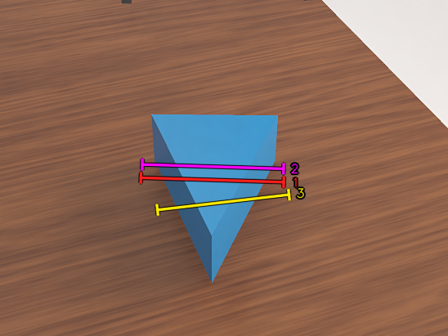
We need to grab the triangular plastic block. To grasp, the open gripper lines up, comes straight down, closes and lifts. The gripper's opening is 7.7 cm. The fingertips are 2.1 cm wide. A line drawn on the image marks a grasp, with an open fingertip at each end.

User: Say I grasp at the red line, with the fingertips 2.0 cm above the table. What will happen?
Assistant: It's held firmly, and lifts cleanly.
